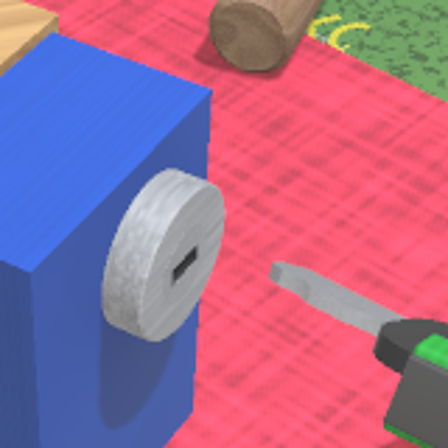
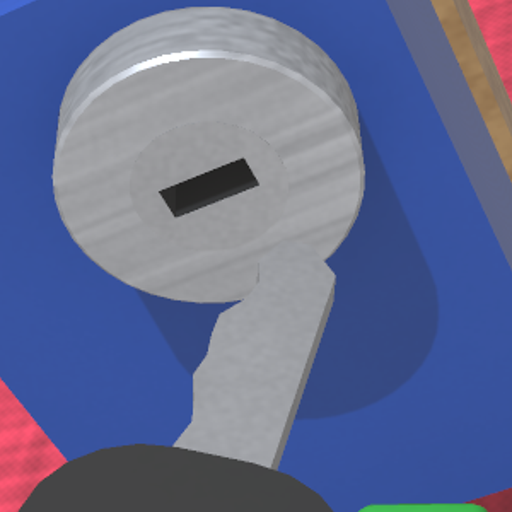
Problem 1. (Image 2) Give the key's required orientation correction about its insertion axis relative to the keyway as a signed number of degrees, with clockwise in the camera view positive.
-27°

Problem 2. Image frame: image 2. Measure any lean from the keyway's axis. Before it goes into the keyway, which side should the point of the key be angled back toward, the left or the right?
It should be angled back toward the left.

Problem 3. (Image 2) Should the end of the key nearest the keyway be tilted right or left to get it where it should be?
left

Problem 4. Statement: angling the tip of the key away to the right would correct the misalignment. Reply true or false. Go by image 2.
false

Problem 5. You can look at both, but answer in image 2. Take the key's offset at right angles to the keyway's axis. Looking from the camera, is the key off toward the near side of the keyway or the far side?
Near side

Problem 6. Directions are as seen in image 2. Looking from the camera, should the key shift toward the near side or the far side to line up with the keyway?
Far side

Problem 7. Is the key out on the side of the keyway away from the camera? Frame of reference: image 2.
No

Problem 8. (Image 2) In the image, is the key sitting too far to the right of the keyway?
Yes

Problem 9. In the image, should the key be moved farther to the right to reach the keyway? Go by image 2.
No

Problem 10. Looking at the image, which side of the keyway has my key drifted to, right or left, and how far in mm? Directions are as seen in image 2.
Right, 6.8 mm
